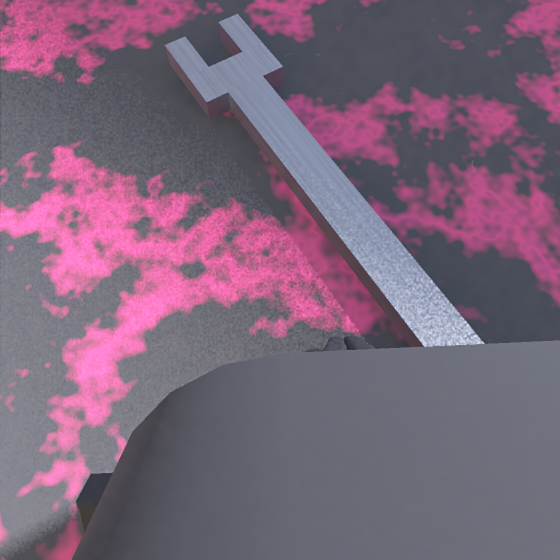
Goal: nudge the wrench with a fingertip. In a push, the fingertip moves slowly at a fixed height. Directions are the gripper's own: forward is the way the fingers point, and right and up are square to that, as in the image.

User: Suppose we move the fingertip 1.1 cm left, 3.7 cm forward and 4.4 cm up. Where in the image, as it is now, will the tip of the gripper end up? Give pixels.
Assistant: (290, 168)

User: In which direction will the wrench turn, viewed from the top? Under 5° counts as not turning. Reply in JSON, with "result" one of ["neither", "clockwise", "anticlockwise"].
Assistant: {"result": "neither"}

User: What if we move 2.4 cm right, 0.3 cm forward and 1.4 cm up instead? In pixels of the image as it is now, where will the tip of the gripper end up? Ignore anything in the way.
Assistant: (429, 286)

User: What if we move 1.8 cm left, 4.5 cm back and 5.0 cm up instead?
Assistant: (270, 159)

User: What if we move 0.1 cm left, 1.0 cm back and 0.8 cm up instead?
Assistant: (346, 330)
